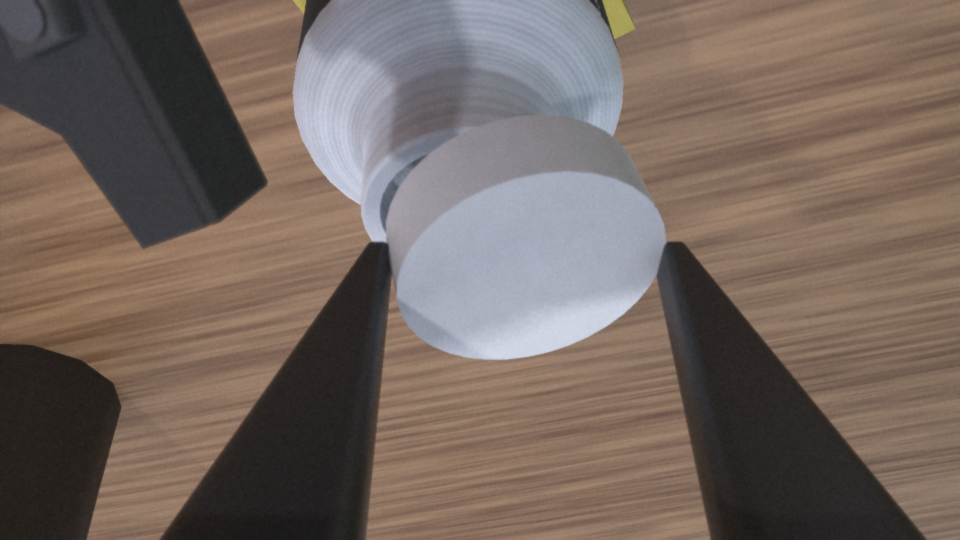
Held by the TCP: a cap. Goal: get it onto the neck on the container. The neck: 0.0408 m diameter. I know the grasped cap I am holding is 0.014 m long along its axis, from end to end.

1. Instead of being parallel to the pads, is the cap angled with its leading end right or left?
Left
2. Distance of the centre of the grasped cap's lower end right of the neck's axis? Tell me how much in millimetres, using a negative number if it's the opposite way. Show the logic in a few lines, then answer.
Leading end at [513, 218], neck at [466, 213]
Gap along the axis ≈ 9.7 mm
Pushed straight on, it lands at [509, 182]
Its miss has a component of 45.4 px right
Scale that way ≈ 5.27 px/mm
Offset = 45.4 / 5.27 = 8.6 mm
Final answer: +8.6
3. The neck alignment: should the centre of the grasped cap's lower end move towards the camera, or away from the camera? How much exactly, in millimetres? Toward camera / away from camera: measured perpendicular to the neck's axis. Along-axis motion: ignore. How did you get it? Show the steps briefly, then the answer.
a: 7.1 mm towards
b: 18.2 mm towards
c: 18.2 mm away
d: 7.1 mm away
Leading end at [513, 218], neck at [466, 213]
Gap along the axis ≈ 9.7 mm
Pushed straight on, it lands at [509, 182]
Its miss has a component of 27.1 px towards the camera
Scale that way ≈ 3.83 px/mm
Offset = 27.1 / 3.83 = 7.1 mm
Final answer: d
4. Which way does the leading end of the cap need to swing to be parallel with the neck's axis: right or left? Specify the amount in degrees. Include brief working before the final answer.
Leading end at [513, 218]
10 mm back along its center line: [527, 259]
If it were straight, that would be at [519, 260]
The difference has a component of 8.5 px right
At about 5.88 px/mm, that's 8.5 / 5.88 = 1.4 mm
Its rear end leans asin(1.4 / 10) = 8° that way, so its leading end points left
Final answer: 8° right
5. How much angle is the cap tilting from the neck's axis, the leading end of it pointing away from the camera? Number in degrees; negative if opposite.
-1
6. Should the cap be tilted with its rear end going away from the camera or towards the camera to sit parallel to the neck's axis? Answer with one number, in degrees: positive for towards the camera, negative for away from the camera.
+1
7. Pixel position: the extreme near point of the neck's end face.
[456, 134]
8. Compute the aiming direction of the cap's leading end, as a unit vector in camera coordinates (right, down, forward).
[-0.20, -0.73, 0.66]
